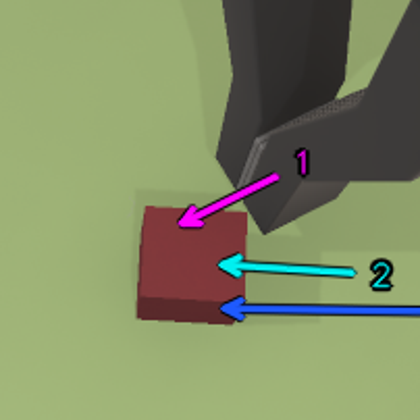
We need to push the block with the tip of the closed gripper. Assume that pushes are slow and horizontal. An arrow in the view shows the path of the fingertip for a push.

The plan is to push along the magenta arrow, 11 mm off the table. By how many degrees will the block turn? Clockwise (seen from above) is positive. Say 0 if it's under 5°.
-27
